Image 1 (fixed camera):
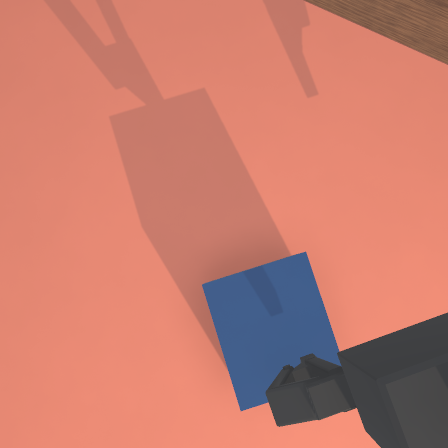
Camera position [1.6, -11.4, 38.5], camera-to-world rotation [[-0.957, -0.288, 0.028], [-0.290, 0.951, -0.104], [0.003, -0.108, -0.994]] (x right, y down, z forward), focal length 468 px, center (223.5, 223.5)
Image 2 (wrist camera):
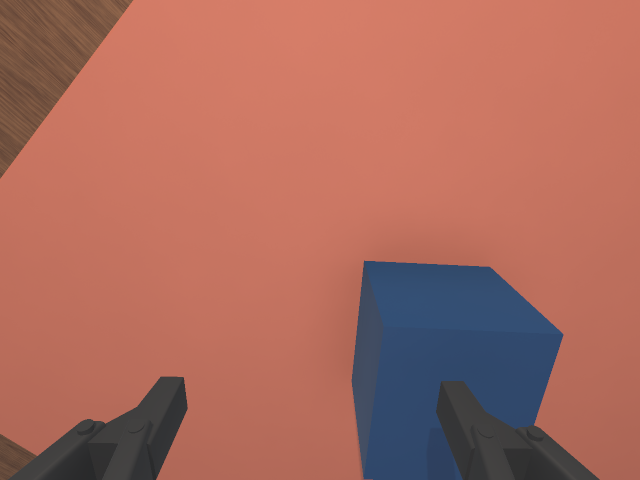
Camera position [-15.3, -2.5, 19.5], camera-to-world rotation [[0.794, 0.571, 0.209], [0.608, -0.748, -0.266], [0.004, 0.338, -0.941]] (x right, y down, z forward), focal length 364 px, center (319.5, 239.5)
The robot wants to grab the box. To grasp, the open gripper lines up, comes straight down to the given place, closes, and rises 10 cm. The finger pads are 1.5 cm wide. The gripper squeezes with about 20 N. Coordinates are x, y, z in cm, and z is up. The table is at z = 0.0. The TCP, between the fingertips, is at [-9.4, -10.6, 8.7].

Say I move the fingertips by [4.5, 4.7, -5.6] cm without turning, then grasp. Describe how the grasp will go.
It's held firmly, and lifts cleanly.

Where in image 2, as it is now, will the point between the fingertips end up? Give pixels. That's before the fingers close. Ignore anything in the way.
[439, 297]
